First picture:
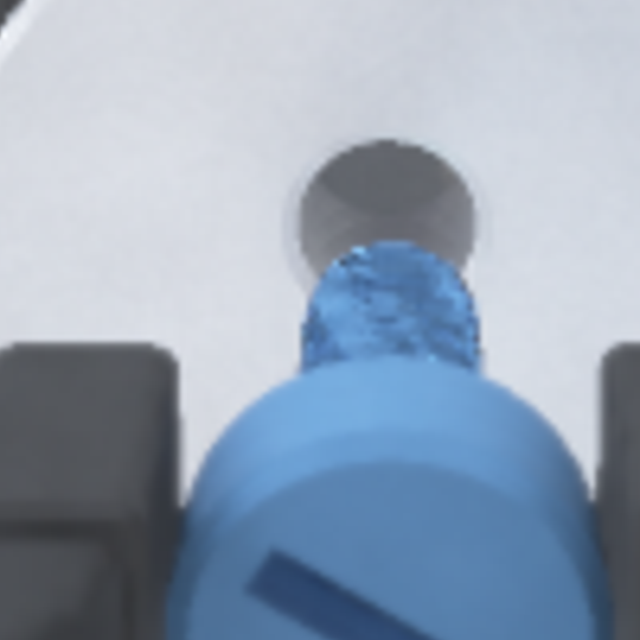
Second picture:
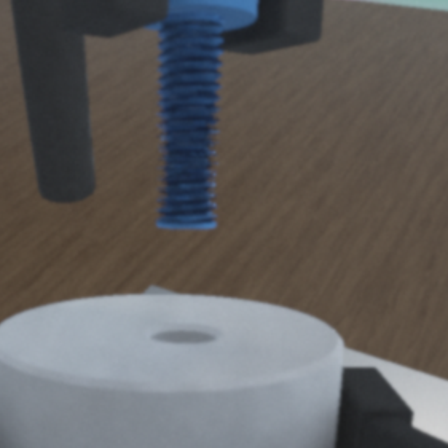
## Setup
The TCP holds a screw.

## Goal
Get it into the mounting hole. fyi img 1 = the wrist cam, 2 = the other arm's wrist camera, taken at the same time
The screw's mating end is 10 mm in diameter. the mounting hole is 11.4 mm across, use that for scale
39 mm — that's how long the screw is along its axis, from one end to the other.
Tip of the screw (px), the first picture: (391, 321)
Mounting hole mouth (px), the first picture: (387, 231)
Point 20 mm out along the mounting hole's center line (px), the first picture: (387, 343)
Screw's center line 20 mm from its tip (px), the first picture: (390, 462)
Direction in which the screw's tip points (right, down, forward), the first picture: [0.01, -0.35, 0.94]
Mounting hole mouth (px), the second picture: (183, 333)
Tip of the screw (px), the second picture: (186, 226)
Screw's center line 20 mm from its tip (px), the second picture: (189, 92)
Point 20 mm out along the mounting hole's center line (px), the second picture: (186, 211)
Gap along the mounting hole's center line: 1.77 cm
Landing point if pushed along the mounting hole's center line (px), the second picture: (184, 333)
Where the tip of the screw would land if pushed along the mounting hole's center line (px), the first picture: (390, 224)
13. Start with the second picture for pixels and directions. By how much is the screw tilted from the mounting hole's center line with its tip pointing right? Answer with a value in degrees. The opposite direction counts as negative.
-0.2
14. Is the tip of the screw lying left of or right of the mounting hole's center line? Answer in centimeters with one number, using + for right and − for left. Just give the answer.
0.01
